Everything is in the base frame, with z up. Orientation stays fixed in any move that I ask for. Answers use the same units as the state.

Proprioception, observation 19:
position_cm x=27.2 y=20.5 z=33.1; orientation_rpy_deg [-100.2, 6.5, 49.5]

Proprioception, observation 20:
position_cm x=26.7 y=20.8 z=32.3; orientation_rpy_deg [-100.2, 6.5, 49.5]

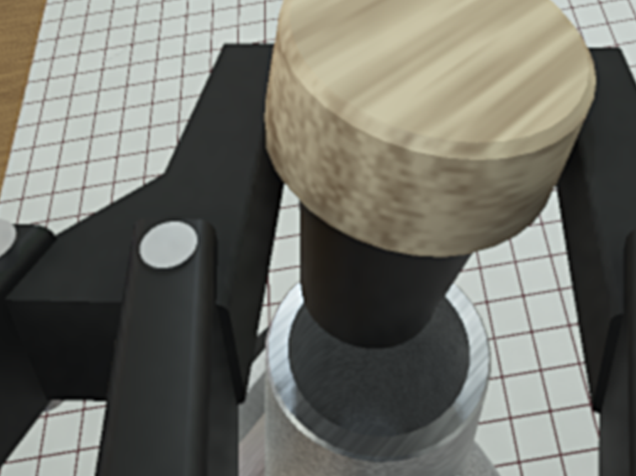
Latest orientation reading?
[-100.2, 6.5, 49.5]
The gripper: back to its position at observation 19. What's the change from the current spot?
x=0.5 y=-0.3 z=0.8
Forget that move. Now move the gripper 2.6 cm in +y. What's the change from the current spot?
x=0.0 y=2.6 z=0.0
